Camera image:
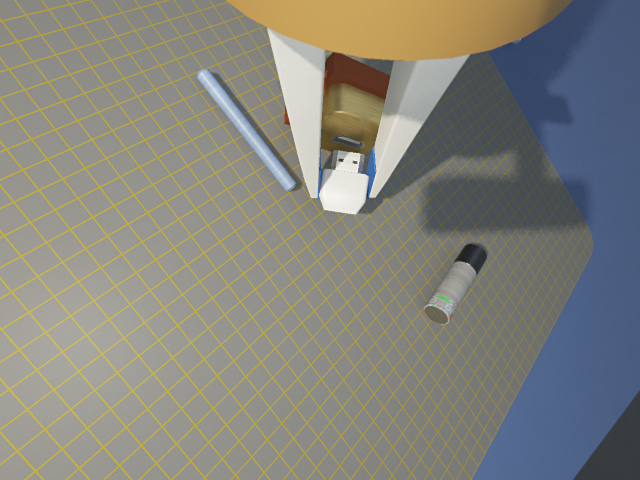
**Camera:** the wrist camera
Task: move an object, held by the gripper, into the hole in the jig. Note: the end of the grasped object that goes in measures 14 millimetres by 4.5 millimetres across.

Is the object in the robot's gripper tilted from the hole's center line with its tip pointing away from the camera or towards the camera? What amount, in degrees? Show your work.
Tip at (349,152)
20 mm back along its center line: (342,197)
If it were straight, that would be at (348,194)
The difference has a component of 4.4 px away from the camera
At about 0.82 px/mm, that's 4.4 / 0.82 = 5.4 mm
Its tail end leans asin(5.4 / 20) = 16° that way, so its tip points towards the camera
Final answer: Towards, 16°
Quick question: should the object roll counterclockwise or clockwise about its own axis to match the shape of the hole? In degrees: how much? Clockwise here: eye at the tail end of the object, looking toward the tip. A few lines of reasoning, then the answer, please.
Across its tip, its midline runs from (333,150) to (364,155)
Matched to the hole, that would run from (335,149) to (361,156)
So it's rolled about 29° counterclockwise
Final answer: Clockwise, 29°
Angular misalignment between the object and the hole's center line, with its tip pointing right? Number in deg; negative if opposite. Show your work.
Tip at (349,152)
20 mm back along its center line: (342,197)
If it were straight, that would be at (348,194)
The difference has a component of 6.4 px left
At about 2.28 px/mm, that's 6.4 / 2.28 = 2.8 mm
Its tail end leans asin(2.8 / 20) = 8° that way, so its tip points right
Final answer: 8
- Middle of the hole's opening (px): (349,142)
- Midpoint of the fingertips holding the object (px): (342,187)
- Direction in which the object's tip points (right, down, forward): [0.15, -0.99, -0.03]
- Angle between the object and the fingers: 113°
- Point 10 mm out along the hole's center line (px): (348,162)
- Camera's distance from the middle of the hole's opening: 18.9 cm
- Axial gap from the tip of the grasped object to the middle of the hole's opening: 5.3 mm
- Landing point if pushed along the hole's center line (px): (349,141)
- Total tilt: 18°
